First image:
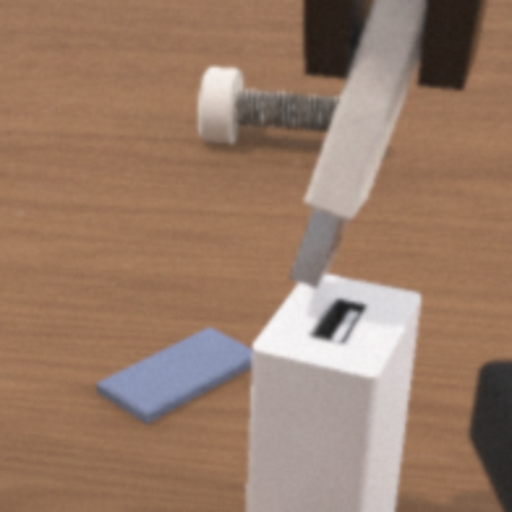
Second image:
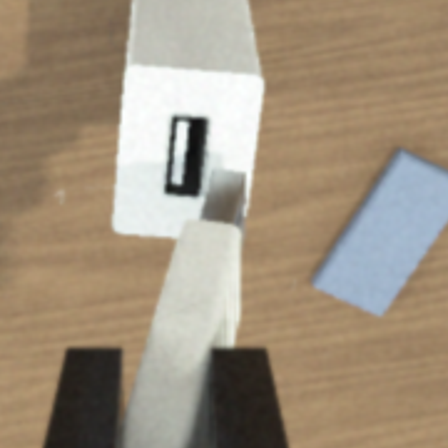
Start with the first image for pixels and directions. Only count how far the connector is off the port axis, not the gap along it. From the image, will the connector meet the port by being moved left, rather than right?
No

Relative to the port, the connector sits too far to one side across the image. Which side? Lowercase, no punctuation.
left

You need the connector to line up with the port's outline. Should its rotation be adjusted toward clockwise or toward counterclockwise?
It should be adjusted toward clockwise.

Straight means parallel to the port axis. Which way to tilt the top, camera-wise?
Toward the camera.

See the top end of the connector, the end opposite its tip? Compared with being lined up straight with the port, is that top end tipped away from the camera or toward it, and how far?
Away from the camera, 9 degrees.

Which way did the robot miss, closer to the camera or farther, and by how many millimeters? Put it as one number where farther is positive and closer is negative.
+5 mm

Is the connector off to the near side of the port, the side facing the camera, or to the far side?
far

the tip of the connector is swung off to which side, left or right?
left
